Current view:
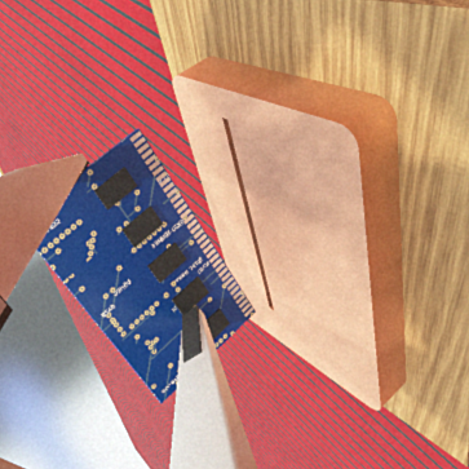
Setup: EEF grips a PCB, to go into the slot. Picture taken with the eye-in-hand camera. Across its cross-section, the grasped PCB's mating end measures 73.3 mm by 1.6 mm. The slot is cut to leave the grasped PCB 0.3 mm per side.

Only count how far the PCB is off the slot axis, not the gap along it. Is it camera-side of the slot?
No.

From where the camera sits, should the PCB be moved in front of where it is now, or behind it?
in front

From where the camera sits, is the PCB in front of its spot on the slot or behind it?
behind

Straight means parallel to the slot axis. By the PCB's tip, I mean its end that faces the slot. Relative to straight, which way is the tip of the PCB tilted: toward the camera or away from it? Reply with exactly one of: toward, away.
toward

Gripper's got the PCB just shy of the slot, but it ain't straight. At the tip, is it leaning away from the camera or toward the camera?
Toward

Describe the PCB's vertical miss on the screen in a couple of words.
Too far up

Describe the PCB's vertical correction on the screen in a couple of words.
Move it down

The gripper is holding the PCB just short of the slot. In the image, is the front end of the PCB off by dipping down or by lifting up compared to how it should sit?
up

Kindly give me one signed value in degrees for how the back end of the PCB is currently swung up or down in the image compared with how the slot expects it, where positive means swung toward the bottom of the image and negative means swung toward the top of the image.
+4.9°

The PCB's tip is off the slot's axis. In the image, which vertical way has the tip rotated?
Up
